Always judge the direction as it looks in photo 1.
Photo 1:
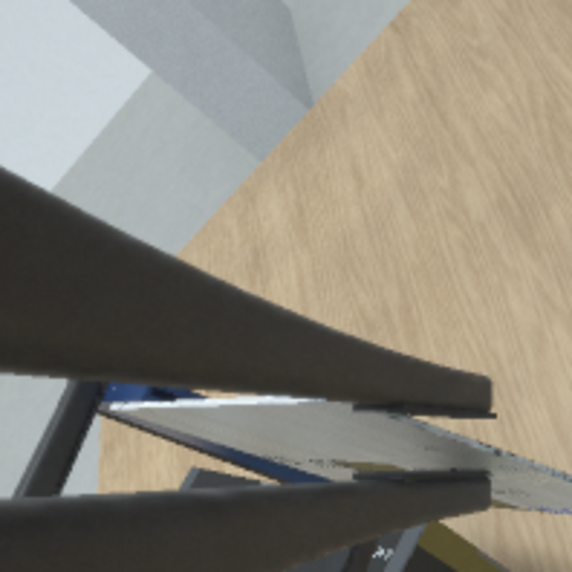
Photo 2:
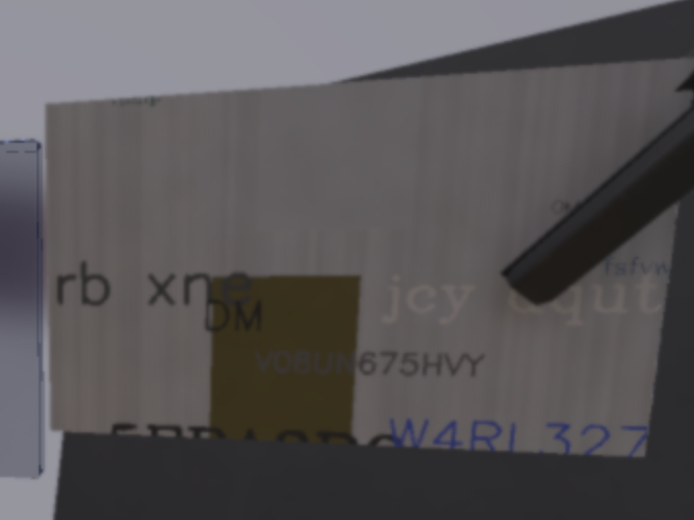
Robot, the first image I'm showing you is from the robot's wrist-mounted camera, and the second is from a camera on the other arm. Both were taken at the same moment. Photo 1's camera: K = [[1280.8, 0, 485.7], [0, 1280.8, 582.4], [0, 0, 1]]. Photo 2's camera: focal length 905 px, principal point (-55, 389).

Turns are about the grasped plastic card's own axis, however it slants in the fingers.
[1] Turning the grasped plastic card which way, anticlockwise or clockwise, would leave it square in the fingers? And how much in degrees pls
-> Anticlockwise, 16 degrees

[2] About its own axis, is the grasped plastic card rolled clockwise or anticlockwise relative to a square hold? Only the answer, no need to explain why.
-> Clockwise
